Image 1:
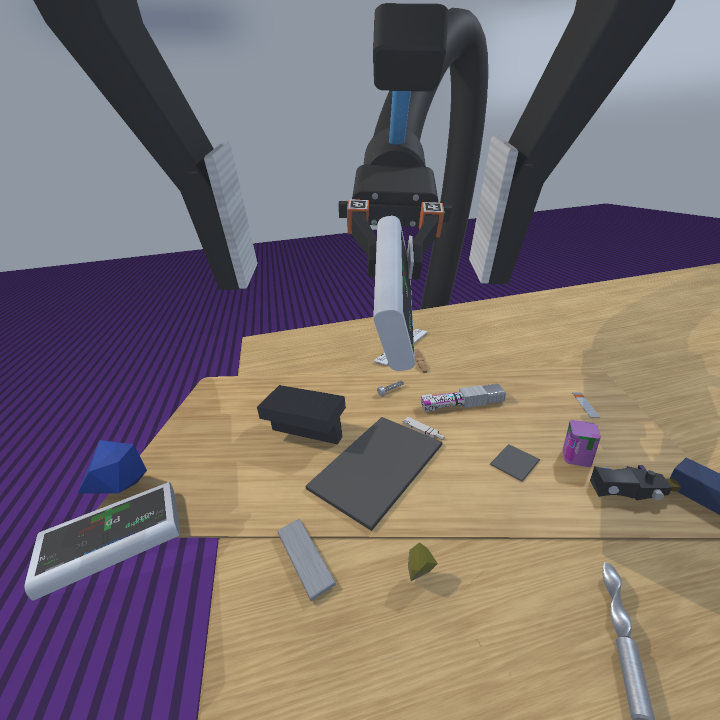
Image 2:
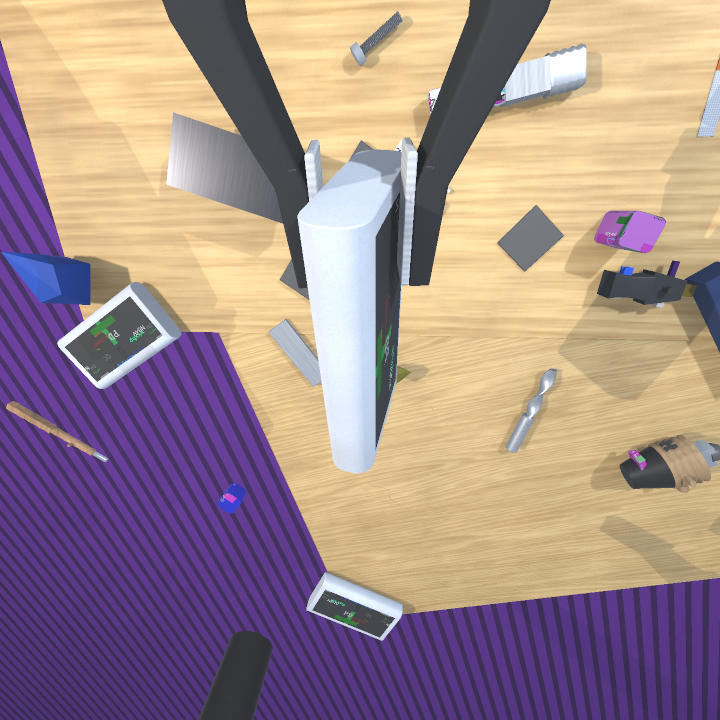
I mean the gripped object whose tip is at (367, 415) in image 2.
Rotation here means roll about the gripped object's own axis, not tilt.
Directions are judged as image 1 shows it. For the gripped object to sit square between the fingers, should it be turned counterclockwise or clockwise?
Clockwise
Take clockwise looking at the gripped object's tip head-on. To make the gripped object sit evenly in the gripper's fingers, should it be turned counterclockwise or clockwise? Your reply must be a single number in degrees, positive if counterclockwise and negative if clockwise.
-16
